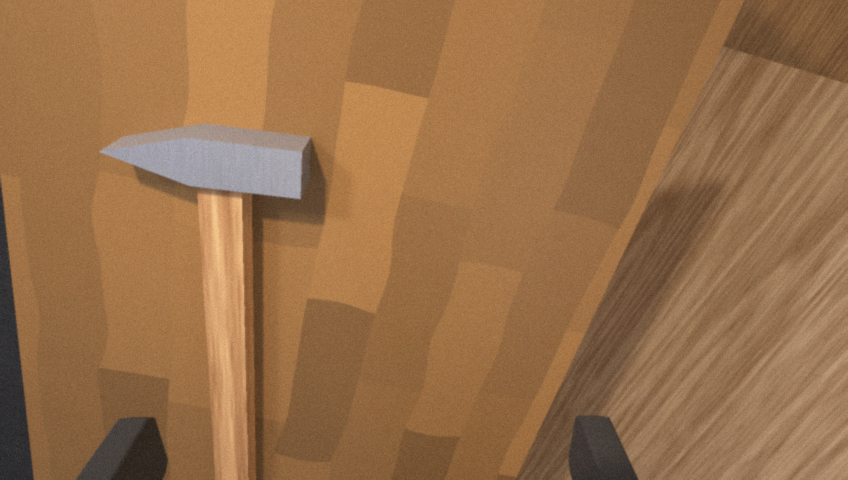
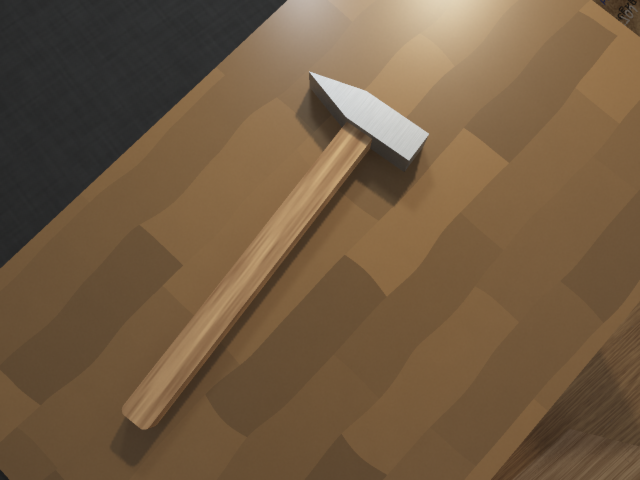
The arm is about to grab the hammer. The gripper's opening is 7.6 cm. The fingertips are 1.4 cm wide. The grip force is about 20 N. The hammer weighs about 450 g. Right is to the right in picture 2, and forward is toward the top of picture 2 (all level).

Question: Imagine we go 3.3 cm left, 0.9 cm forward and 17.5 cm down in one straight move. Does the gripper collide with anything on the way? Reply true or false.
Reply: false
